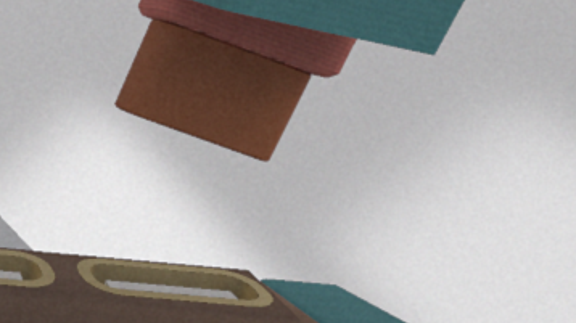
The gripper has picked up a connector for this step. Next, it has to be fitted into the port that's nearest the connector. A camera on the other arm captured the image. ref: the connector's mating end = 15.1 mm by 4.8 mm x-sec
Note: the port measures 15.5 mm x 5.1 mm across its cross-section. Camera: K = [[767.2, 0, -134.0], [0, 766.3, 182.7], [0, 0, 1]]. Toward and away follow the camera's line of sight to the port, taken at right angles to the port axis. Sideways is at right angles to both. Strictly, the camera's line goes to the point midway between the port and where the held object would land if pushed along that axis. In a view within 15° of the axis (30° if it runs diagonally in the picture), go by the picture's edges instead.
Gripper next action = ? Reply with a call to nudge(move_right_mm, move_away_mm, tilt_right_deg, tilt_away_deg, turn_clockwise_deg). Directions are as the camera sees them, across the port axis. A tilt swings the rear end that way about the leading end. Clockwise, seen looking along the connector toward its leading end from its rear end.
nudge(1.8, -4.8, -10, -10, -3)
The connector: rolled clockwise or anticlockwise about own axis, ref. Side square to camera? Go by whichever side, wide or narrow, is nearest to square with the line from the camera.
anticlockwise
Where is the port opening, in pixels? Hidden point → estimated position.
x=173, y=281
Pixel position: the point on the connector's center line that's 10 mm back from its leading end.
x=237, y=32
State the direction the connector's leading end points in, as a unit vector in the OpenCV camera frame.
[-0.33, 0.91, 0.25]
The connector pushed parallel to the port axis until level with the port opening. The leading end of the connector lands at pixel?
x=158, y=258
